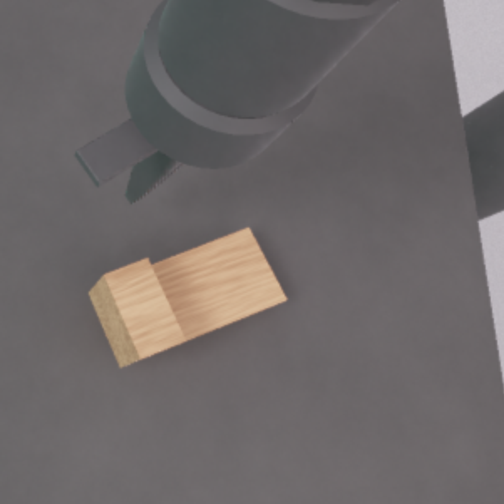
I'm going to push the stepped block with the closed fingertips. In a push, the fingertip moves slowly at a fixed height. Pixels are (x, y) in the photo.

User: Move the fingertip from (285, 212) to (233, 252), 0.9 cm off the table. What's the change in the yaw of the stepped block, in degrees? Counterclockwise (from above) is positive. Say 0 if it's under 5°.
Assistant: 0
